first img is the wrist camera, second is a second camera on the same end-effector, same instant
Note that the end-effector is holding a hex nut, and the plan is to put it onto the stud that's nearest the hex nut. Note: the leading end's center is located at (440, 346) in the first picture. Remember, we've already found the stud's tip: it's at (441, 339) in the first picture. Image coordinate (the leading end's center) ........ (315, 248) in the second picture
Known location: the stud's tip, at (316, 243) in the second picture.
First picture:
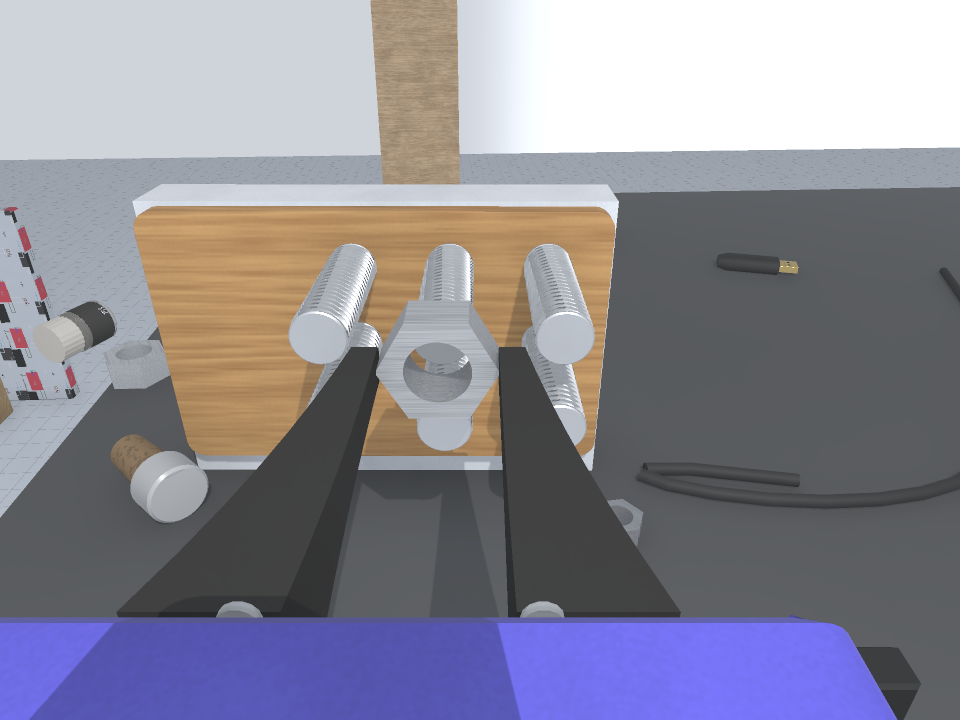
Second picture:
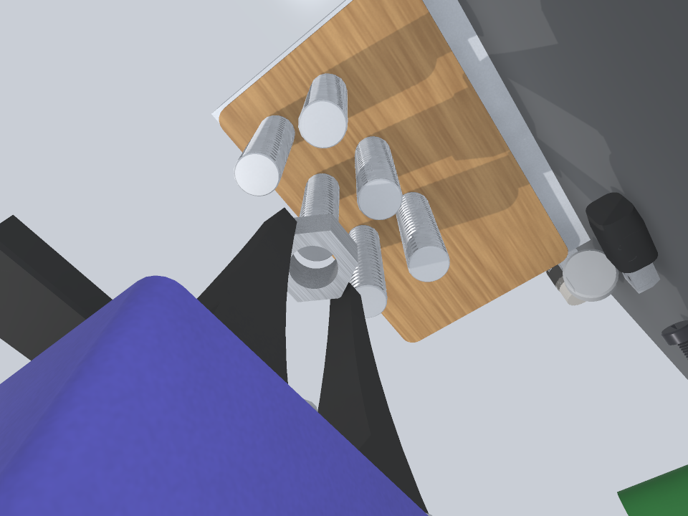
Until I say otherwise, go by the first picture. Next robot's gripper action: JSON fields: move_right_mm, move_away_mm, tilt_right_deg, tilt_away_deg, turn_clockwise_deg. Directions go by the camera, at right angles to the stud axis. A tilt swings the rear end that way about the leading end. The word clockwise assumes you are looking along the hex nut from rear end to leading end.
{"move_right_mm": 0.0, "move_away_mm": 0.0, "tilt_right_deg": 0, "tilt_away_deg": 0, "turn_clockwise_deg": 0}
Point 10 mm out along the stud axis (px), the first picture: (439, 357)
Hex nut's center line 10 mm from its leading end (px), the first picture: (438, 365)
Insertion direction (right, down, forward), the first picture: [0.00, -0.48, 0.88]
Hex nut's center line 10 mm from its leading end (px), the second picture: (313, 262)
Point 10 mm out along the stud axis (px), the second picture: (314, 256)
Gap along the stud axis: 3.9 mm
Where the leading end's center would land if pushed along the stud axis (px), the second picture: (316, 243)
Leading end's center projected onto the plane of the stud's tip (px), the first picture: (441, 339)
